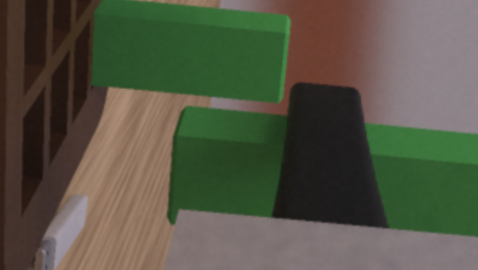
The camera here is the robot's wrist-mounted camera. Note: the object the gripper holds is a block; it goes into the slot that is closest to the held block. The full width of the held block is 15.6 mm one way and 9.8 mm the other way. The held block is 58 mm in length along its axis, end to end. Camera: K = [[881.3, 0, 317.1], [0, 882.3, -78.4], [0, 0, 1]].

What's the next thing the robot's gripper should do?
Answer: It's lined up and straight, so slide it straight in.
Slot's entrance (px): (33, 150)
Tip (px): (173, 163)
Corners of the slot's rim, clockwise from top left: (45, 84), (42, 178), (21, 218), (22, 118)
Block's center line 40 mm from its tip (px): (422, 187)
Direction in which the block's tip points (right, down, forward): [-0.99, -0.10, -0.03]
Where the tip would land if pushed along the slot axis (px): (33, 150)
